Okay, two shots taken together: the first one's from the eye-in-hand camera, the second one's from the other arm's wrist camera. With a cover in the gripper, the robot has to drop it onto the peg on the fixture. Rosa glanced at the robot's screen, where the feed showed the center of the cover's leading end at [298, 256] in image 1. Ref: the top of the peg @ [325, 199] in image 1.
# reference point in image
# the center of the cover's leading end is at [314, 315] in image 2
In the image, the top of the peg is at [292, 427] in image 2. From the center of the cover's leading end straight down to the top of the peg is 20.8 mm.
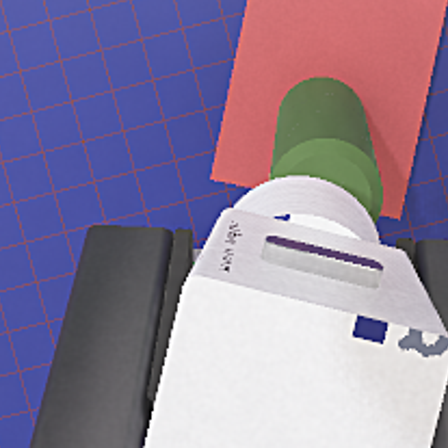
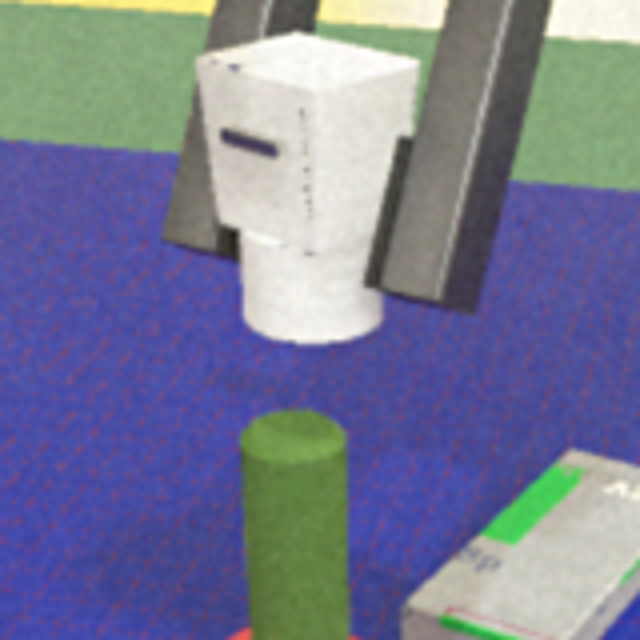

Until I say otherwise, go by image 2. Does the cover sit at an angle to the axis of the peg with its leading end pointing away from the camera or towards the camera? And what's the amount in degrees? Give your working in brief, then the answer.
If it were straight, the cover would be seen about 68° from end-on
It's seen about 68° from end-on
Its rear end leans 68 - 68 = 0°
Answer: 0°
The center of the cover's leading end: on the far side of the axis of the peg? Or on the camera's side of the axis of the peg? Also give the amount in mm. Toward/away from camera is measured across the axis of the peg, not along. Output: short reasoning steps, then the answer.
Image 2: leading end at [314, 315], peg at [292, 427]
Image 1: leading end at [298, 256], peg at [325, 199]
Let g be the gap along the axis, d the offset away from image 2's camera, and s the offset to the right in image 2
s ≈ 4.1 mm
In image 2 it looks 18.2 mm out along the axis: 0.9 g + 0.45 d = 18.2
In image 1 it looks 7.4 mm out along the axis: 0.31 g + 0.84 d + 0.46 s = 7.4
Solving: g = 20.8 mm, d = -1.1 mm
Answer: 1.1 mm to the camera's side
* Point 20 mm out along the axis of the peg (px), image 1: [328, 245]
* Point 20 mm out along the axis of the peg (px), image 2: [289, 318]
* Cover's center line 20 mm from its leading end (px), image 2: [310, 197]
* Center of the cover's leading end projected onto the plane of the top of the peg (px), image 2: [316, 429]
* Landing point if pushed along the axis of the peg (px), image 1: [299, 207]
